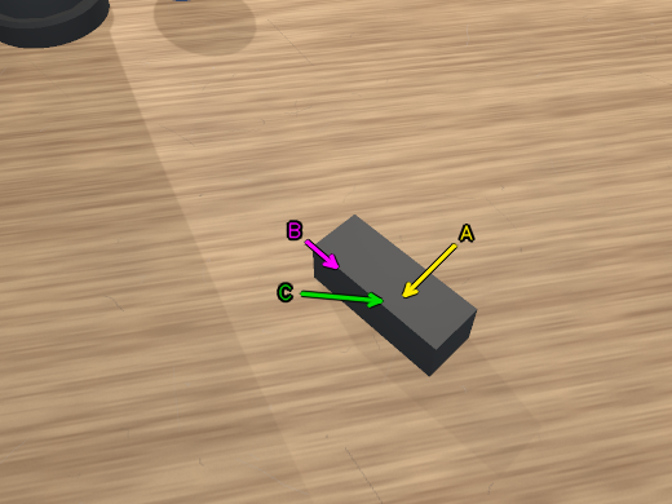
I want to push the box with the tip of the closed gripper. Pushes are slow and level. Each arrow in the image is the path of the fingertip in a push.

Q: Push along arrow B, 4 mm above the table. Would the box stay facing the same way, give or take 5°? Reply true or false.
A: true
